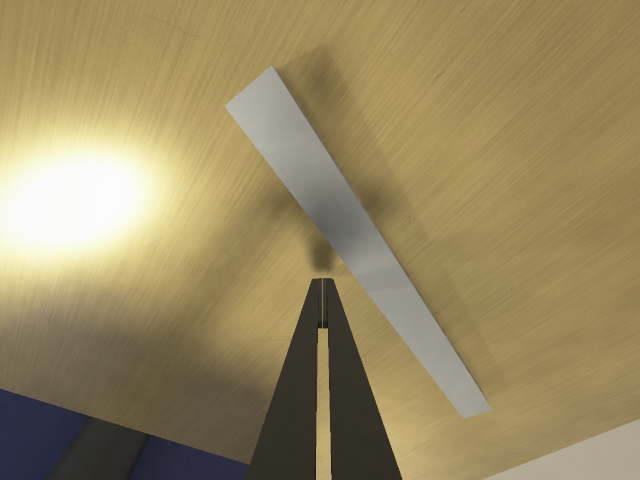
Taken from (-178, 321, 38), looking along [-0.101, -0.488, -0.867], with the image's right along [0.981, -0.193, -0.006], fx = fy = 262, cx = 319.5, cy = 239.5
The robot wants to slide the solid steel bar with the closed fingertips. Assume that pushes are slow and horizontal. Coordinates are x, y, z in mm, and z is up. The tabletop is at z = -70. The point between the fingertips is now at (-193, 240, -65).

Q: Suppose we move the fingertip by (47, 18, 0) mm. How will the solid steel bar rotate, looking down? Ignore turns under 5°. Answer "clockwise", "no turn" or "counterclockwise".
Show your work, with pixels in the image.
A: The push goes from (322, 281) to (418, 235).
In the image, it goes mostly right.
The center of mass is at (401, 301).
The push's line passes above the center of mass.
Pushing right, above the center of mass, turns it clockwise.
Answer: clockwise

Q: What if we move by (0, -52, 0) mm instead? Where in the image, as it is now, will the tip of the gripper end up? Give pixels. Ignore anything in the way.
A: (339, 349)

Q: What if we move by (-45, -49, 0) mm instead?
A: (264, 355)

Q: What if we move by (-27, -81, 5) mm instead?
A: (304, 390)

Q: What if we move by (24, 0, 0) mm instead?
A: (371, 273)
